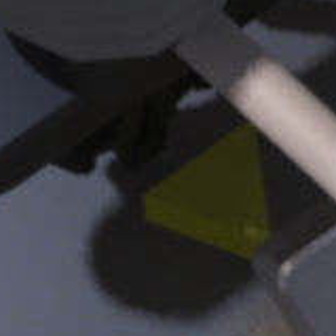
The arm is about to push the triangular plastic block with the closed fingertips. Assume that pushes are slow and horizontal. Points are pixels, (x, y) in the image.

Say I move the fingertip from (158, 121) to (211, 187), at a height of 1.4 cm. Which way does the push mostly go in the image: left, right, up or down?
down

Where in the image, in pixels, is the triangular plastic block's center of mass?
(221, 197)

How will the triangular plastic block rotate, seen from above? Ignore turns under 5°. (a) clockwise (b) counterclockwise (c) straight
c
